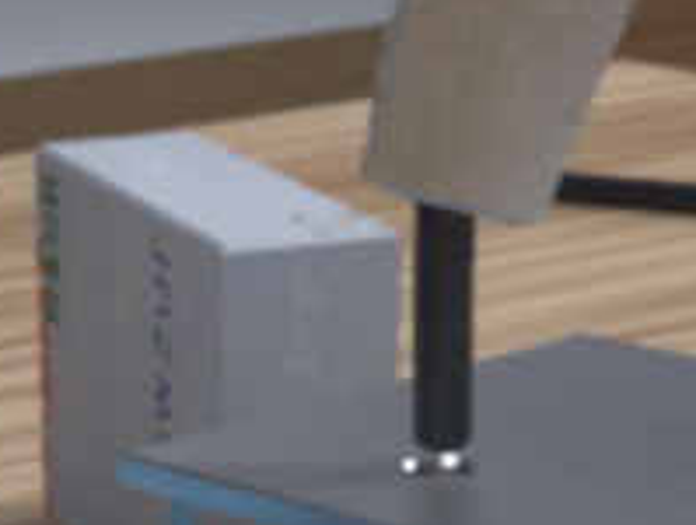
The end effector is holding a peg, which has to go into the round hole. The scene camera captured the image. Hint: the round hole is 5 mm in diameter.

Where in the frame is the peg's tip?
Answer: (442, 442)

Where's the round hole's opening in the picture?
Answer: (440, 467)

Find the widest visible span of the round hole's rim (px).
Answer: 67 px

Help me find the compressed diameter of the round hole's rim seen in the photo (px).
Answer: 18 px

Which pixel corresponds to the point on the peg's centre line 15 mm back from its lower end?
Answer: (444, 256)

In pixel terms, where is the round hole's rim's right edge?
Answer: (474, 467)

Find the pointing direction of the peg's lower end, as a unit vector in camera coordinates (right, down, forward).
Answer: [0.05, 0.83, 0.55]

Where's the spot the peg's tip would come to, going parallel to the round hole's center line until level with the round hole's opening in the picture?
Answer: (441, 463)

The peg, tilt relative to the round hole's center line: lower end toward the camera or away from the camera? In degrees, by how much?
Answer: Away, 11 degrees

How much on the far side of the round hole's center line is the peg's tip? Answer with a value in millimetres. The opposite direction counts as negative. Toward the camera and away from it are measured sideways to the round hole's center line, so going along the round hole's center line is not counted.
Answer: 1.0
